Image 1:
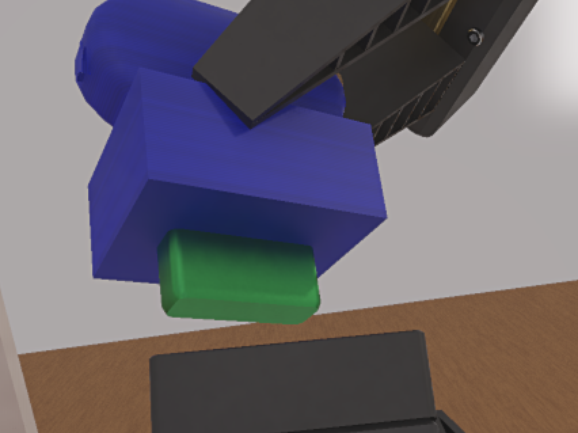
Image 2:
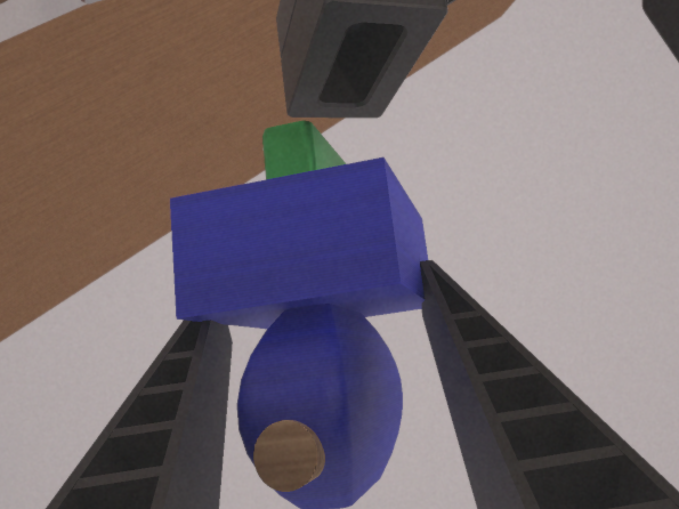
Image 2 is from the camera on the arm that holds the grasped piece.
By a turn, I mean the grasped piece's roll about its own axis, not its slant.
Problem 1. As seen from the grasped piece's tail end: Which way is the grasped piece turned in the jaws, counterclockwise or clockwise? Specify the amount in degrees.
15 degrees counterclockwise
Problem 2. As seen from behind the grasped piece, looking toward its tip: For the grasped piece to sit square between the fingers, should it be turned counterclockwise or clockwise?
Clockwise
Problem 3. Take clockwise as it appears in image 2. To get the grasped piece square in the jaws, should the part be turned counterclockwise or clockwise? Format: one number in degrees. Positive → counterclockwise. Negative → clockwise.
-15
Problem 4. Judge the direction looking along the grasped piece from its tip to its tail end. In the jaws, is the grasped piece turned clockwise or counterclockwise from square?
Clockwise
